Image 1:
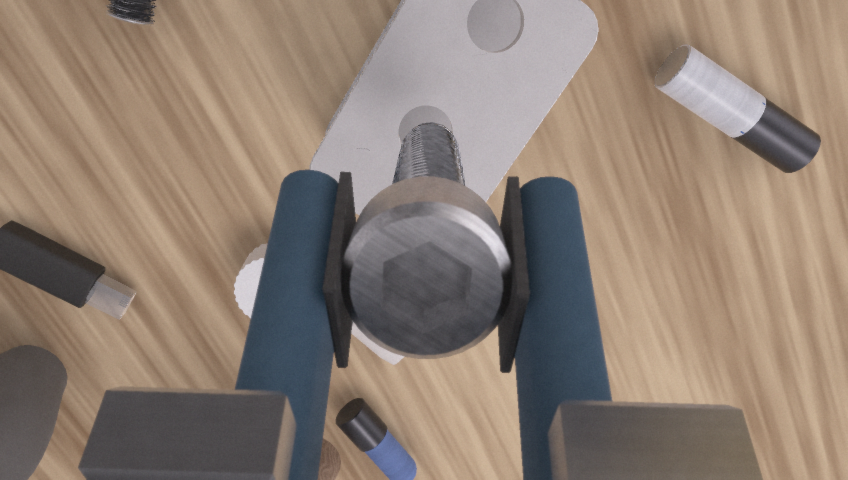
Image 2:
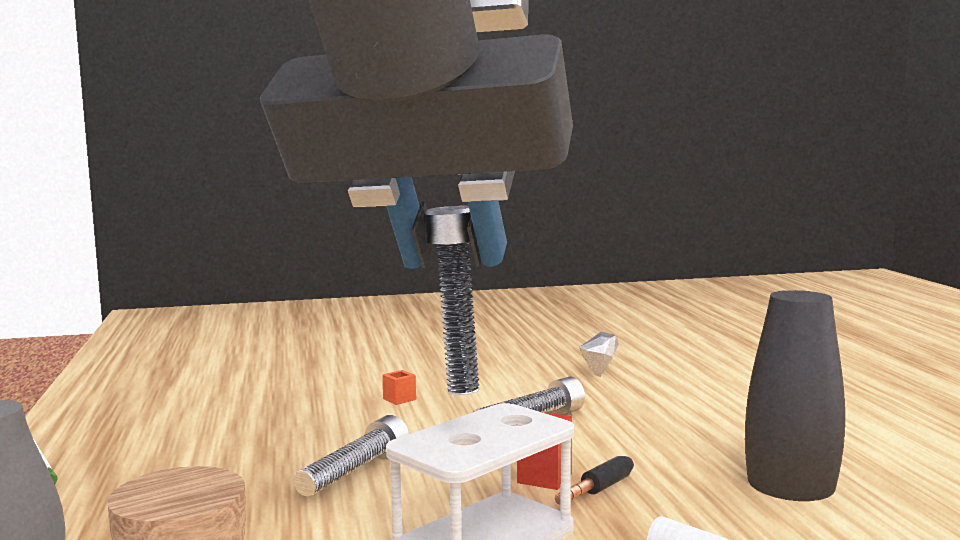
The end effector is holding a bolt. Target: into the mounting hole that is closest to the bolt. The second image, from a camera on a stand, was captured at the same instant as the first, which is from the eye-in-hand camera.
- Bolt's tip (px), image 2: [463, 391]
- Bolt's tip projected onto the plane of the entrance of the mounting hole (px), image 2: [464, 439]
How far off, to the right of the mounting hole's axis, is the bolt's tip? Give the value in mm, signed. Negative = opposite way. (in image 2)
0
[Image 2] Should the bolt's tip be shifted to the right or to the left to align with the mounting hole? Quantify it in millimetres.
0 mm
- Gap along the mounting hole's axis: 24 mm
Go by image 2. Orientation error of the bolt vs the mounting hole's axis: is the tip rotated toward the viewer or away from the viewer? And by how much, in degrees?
1 degree toward
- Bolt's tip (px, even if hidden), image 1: [430, 151]
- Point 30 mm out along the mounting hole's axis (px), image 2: [463, 380]
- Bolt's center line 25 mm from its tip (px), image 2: [459, 340]
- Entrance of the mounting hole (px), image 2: [464, 439]
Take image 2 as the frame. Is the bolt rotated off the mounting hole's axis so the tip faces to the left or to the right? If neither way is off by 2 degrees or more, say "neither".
Right
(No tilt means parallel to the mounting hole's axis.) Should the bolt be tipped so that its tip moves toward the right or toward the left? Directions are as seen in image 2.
Its tip should move toward the left.
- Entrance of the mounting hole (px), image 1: [425, 132]
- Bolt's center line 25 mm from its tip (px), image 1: [429, 174]
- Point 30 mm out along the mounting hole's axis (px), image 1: [431, 155]
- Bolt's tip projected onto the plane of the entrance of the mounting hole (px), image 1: [425, 133]
